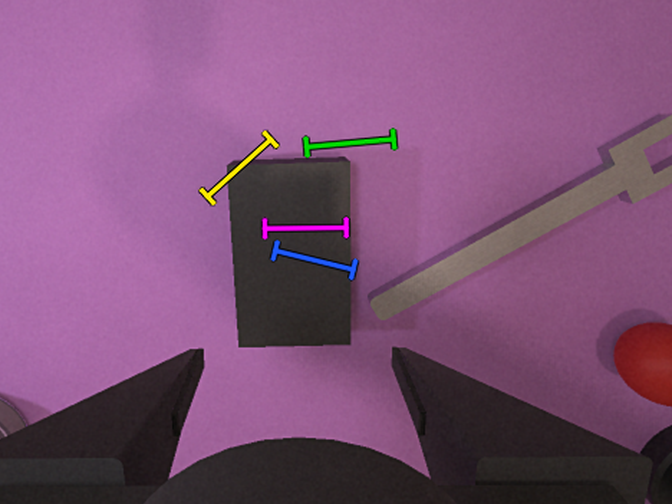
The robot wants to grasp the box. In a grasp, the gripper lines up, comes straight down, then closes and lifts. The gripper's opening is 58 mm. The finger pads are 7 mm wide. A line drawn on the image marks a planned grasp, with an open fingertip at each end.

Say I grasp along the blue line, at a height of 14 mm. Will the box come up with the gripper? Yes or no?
No
